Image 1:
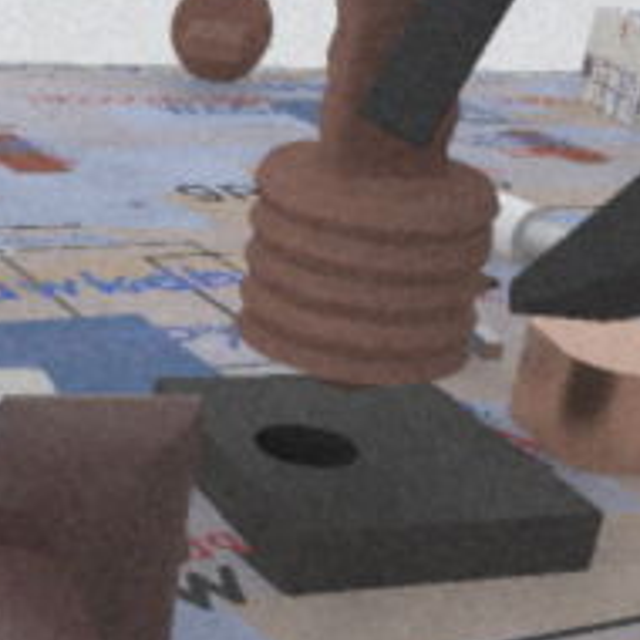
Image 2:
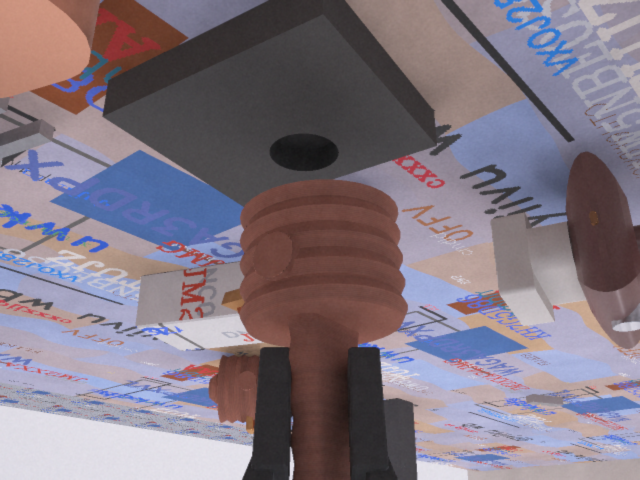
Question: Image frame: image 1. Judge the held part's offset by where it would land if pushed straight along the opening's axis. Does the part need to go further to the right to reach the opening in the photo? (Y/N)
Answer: N
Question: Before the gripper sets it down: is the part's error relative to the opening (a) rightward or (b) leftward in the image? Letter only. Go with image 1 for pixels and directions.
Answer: a
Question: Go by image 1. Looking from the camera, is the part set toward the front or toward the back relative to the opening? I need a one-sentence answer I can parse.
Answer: It is set toward the front.
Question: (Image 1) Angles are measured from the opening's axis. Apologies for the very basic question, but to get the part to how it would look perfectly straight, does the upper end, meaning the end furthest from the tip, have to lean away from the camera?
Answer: Yes
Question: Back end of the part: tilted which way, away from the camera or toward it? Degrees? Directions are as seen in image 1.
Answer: Toward the camera, 2°
